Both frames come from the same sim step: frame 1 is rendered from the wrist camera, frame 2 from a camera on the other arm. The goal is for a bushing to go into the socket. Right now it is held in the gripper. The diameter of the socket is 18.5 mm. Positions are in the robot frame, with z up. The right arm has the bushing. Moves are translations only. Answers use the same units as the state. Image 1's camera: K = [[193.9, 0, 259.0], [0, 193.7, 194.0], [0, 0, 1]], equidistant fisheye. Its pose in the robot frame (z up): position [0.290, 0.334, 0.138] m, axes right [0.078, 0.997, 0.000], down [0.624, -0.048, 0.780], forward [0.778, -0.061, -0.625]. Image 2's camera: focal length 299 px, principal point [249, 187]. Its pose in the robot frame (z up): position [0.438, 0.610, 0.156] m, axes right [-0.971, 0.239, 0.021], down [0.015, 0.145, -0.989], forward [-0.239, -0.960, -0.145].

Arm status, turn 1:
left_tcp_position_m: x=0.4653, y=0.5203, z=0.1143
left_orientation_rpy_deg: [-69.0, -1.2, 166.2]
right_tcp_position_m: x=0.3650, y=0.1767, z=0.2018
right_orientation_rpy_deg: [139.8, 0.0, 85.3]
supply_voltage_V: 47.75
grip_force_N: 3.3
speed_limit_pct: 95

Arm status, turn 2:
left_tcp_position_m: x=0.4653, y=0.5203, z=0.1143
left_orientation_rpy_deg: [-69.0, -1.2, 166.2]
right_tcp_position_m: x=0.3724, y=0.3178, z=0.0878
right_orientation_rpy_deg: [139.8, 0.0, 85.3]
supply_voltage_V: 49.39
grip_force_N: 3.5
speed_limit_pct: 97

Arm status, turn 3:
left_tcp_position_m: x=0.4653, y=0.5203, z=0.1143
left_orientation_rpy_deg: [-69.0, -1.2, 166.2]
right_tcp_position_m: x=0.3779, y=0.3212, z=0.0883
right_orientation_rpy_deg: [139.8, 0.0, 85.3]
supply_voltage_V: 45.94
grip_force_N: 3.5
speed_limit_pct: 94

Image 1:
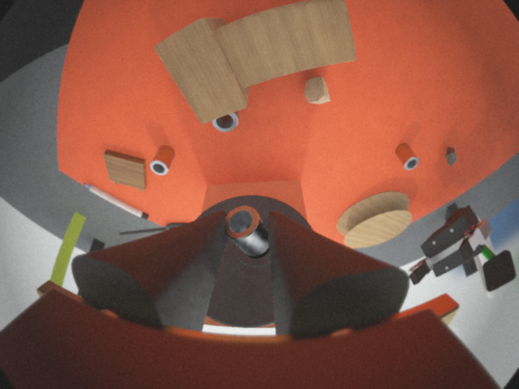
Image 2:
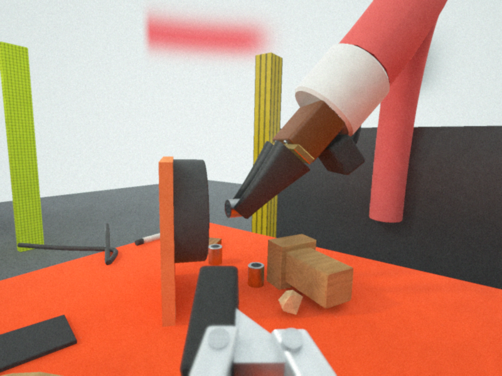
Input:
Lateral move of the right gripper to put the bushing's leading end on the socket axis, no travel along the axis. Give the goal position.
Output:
x=0.3779, y=0.3198, z=0.0822
